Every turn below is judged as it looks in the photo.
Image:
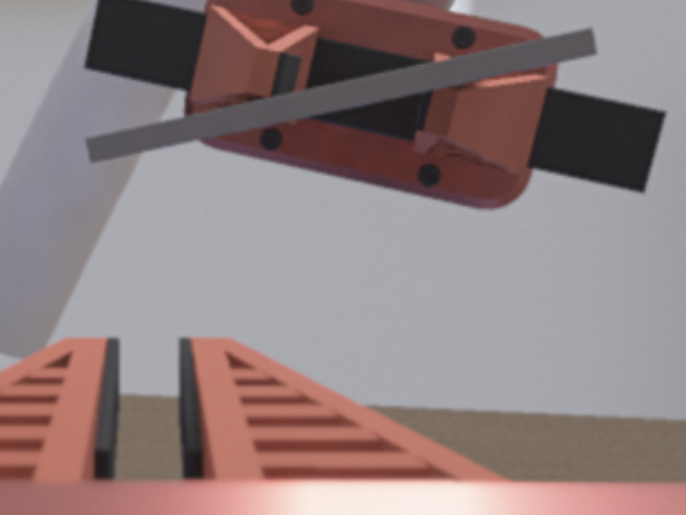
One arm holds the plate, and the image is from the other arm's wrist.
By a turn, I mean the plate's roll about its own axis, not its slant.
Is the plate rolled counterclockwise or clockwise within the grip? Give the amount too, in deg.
24.7° counterclockwise

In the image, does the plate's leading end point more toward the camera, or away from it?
Toward
